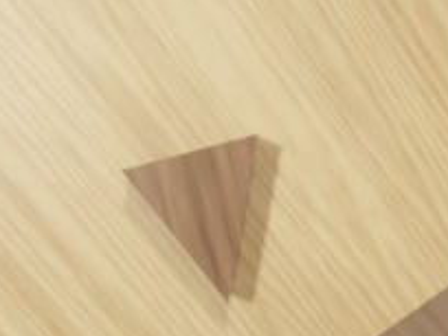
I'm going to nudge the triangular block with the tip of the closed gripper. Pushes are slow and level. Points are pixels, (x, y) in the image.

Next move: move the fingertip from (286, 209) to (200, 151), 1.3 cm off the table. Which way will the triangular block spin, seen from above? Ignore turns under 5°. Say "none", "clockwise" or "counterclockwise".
counterclockwise
